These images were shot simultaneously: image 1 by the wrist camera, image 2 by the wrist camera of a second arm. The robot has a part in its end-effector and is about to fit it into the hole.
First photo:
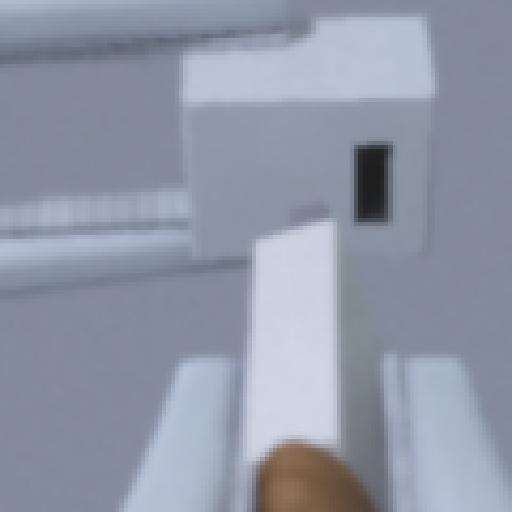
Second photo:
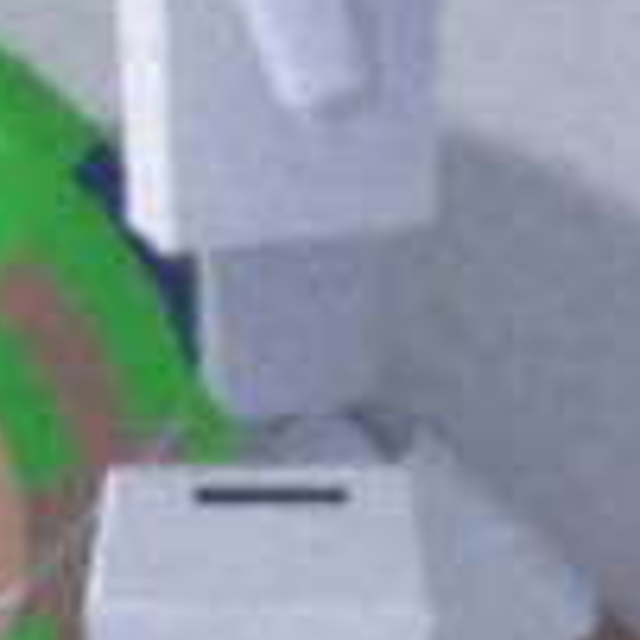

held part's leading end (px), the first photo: [321, 235]
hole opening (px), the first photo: [372, 184]
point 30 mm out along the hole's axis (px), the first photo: [392, 369]
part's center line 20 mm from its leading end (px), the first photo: [322, 356]
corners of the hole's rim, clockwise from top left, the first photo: [355, 144], [391, 143], [389, 224], [354, 225]
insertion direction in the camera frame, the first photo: [-0.01, -0.64, 0.77]
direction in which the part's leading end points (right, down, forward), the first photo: [0.03, -0.62, 0.78]
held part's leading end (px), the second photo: [287, 405]
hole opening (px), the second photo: [271, 494]
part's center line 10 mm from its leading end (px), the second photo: [284, 239]
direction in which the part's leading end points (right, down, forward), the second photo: [0.03, 0.89, 0.45]
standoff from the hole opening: 7 mm
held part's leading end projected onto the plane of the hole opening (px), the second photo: [287, 524]
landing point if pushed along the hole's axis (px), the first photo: [319, 194]

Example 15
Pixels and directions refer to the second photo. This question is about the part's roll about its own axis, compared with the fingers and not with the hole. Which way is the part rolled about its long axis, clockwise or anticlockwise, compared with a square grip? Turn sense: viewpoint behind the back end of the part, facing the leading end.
anticlockwise

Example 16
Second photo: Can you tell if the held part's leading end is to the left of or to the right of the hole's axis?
right

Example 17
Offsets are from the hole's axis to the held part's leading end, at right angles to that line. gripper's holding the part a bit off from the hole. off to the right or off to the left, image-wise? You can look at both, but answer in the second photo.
to the right

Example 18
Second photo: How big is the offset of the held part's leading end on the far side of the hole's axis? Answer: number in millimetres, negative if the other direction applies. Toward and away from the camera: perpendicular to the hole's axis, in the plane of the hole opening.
-5

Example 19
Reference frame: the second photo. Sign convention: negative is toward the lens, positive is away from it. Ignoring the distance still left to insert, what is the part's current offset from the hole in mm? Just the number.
-5

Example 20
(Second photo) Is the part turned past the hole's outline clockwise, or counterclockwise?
counterclockwise

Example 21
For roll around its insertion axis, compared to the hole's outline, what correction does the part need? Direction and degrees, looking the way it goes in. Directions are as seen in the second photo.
Clockwise 18°

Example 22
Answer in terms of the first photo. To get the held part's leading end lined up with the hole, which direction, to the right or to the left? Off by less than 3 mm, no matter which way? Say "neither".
right

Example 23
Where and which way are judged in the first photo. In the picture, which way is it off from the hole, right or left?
left
